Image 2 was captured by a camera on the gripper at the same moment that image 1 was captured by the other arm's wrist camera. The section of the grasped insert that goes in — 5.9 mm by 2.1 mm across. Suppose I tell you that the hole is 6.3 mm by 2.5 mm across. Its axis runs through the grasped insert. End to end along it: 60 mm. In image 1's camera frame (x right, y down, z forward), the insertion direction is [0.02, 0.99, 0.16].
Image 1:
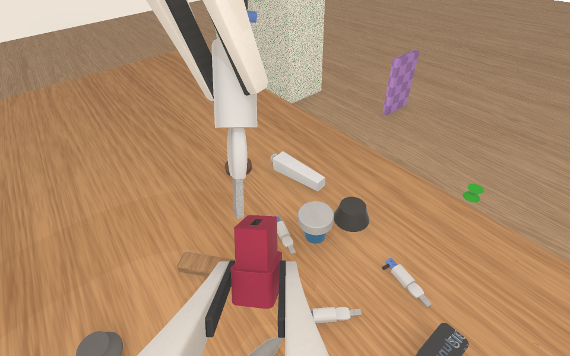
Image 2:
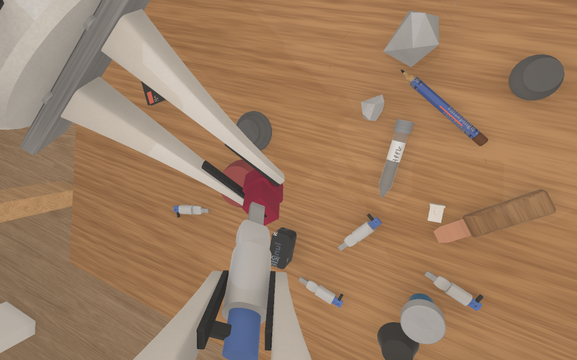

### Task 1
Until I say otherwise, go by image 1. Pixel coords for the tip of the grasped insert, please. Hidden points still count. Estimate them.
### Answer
[238, 216]
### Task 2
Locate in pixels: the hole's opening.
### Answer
[256, 221]
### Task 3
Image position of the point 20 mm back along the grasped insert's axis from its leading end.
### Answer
[236, 148]
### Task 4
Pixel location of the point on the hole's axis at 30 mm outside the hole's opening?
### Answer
[253, 125]
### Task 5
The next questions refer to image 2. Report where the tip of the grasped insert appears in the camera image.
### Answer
[257, 205]
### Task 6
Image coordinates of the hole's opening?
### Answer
[260, 213]
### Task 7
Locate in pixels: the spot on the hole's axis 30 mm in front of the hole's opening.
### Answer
[254, 268]
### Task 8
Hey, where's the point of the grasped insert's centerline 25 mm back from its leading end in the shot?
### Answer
[252, 252]
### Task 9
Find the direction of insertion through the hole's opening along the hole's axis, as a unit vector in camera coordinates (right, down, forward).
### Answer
[0.02, -0.58, 0.82]
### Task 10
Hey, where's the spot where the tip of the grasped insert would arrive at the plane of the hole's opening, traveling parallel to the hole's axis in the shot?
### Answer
[258, 199]
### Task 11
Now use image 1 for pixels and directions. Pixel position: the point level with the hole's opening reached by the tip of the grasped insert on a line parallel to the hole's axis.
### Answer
[239, 228]
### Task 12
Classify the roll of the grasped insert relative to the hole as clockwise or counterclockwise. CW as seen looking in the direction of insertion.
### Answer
Counterclockwise
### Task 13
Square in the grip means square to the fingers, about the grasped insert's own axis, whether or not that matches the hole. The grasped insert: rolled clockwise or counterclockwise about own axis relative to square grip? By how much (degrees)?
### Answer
25 deg clockwise
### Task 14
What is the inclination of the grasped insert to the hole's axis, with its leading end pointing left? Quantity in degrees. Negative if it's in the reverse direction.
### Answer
0
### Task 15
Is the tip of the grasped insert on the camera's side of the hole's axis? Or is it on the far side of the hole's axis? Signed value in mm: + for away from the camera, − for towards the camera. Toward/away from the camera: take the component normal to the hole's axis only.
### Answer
-5.1
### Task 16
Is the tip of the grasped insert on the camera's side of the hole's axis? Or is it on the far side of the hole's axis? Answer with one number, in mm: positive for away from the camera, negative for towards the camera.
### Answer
-5.1
